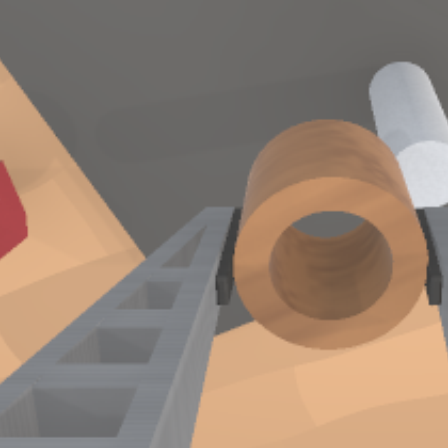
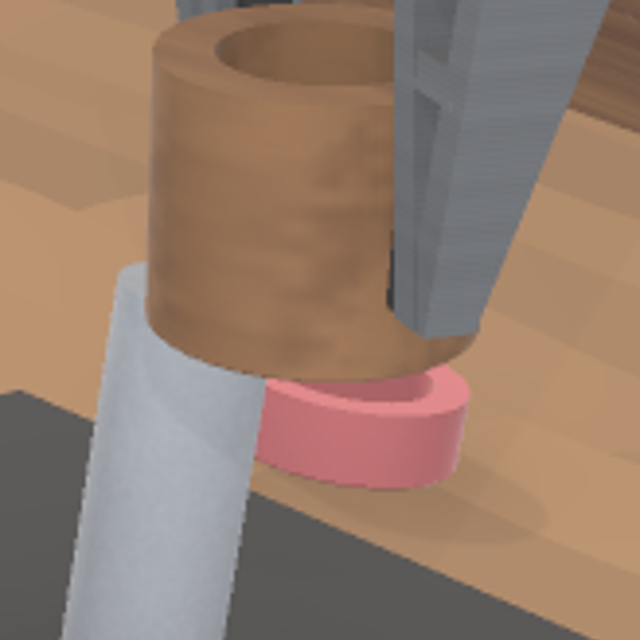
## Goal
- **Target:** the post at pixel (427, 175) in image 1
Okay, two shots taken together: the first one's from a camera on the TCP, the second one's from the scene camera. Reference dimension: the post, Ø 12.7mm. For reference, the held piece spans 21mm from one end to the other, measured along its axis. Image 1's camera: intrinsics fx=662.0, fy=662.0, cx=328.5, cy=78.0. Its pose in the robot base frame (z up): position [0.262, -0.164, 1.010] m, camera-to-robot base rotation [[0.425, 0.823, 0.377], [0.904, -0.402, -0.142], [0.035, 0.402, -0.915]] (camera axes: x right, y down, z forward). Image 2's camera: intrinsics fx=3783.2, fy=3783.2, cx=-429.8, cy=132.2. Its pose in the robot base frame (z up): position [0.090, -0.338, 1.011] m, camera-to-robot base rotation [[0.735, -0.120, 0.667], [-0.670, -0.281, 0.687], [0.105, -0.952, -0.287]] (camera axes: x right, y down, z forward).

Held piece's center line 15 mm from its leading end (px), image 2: (319, 128)
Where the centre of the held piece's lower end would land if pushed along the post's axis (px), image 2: (303, 363)
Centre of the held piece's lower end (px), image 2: (310, 321)
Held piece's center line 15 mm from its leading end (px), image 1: (329, 242)
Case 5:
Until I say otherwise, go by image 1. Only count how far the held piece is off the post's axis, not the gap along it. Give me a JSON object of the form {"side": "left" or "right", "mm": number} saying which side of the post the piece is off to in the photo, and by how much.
{"side": "left", "mm": 16.1}
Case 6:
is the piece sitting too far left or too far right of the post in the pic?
too far left
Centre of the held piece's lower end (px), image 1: (326, 192)
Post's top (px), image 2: (198, 288)
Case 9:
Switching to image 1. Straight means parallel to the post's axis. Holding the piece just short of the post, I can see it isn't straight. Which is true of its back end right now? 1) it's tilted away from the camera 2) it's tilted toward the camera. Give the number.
2
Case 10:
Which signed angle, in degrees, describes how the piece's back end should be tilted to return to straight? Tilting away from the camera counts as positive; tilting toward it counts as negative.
+8°
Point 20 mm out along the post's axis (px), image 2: (238, 42)
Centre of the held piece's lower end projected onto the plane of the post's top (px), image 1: (325, 181)
